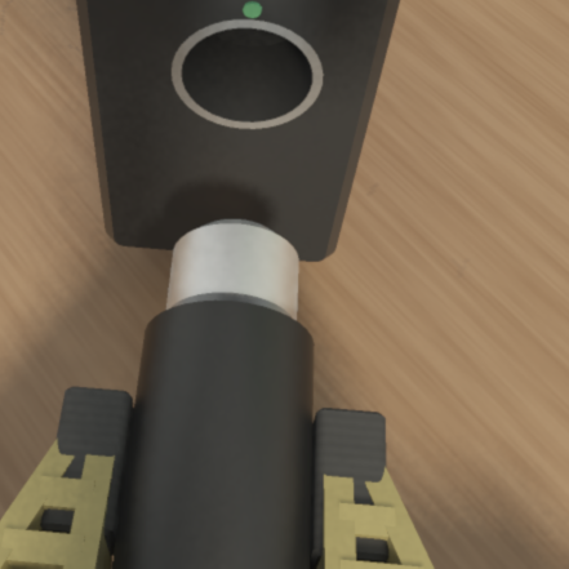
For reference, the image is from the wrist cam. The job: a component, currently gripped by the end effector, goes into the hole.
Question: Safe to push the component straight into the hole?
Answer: Not yet. Move the component 12.7 mm nearer to the camera. Then guide it straight in.
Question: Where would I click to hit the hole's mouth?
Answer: (246, 77)
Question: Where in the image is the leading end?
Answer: (236, 244)
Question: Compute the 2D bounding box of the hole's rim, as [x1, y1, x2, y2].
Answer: [181, 27, 312, 122]
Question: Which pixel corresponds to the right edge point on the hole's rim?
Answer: (312, 82)
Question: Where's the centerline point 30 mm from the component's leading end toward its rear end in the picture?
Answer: (218, 476)
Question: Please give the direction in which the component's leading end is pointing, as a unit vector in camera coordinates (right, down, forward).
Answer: [0.09, -0.83, 0.54]
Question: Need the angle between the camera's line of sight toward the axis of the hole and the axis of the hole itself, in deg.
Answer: 45°
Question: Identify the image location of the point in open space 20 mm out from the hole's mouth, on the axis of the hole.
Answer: (235, 208)
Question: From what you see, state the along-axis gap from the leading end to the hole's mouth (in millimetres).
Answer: 16.2 mm
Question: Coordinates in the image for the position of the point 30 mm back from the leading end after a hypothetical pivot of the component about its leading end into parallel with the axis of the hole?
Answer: (218, 476)
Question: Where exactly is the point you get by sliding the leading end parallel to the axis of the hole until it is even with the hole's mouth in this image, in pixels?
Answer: (244, 145)
